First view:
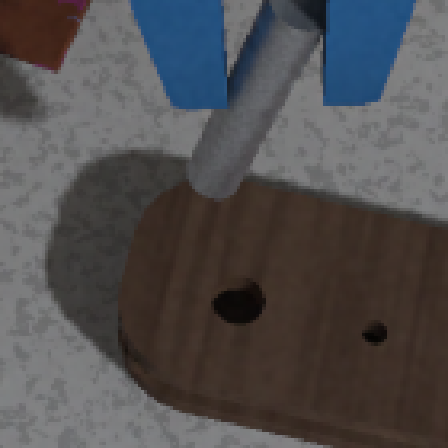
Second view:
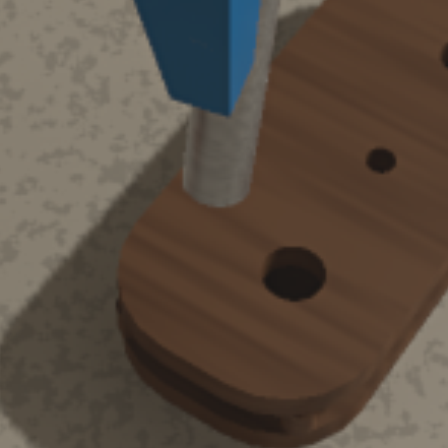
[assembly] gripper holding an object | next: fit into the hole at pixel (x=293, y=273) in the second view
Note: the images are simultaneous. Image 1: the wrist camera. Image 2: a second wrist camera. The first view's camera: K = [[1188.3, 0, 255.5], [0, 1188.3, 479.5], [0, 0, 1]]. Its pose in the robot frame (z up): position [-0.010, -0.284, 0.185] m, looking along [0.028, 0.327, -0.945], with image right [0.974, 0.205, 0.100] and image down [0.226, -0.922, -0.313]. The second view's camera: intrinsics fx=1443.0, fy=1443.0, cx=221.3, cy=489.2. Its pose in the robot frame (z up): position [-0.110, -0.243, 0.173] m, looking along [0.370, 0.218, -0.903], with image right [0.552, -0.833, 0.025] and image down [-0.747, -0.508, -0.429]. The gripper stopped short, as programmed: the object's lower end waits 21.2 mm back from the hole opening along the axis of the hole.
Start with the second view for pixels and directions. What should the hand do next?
Tilt the object's tail end 4° left and 11° closer to the camera, pivoting on its tip. Shift the object 10.5 mm right and 2.5 mm farther from the camera. Then push it straight in.
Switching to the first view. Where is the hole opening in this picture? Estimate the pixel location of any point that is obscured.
(238, 300)
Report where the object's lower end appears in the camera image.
(213, 174)
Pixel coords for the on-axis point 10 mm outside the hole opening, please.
(244, 270)
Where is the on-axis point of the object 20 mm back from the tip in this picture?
(254, 94)
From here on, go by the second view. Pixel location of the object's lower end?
(216, 182)
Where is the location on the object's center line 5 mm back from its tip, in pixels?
(220, 150)
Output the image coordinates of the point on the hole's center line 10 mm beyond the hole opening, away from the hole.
(299, 228)
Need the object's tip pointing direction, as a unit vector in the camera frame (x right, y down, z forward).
[-0.11, 0.58, 0.80]
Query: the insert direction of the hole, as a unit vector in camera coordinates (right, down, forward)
[-0.03, 0.43, 0.90]
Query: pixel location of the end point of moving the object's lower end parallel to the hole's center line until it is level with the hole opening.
(212, 283)
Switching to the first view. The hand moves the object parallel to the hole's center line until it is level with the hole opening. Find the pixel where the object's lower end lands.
(204, 247)
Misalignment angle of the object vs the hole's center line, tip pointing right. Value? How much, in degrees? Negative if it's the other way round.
-12
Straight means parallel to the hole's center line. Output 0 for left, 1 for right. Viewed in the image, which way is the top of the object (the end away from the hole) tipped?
1
